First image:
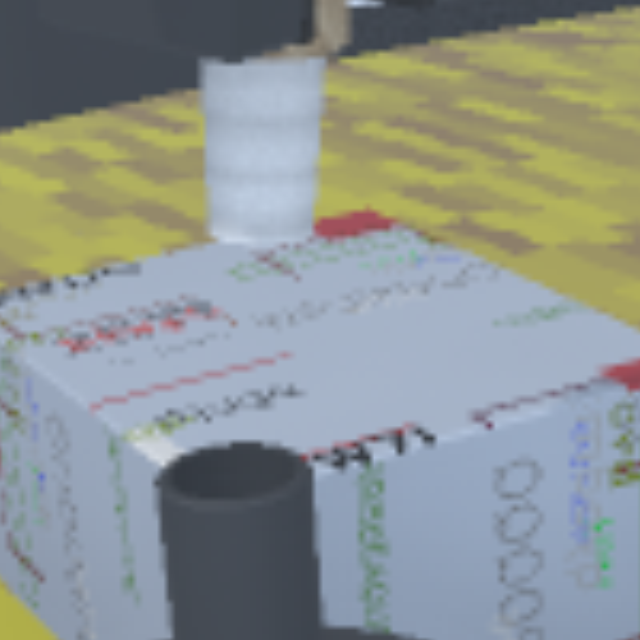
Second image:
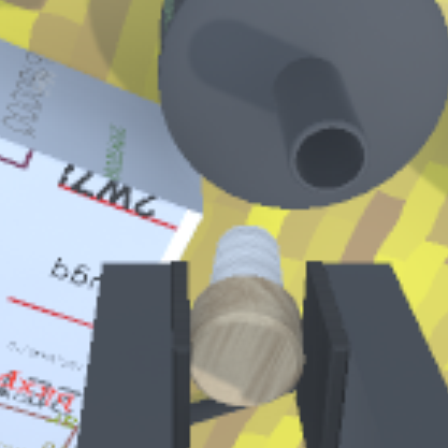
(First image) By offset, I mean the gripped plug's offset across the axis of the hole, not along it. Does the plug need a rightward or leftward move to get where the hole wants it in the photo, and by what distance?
Leftward, 5 mm

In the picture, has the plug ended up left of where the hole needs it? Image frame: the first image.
No

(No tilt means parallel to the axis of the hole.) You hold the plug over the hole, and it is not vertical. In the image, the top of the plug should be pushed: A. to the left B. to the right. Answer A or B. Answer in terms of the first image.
A

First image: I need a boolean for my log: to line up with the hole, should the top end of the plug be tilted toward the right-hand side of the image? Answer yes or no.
no

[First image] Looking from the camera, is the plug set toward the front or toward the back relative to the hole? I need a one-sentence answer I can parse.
It is set toward the back.
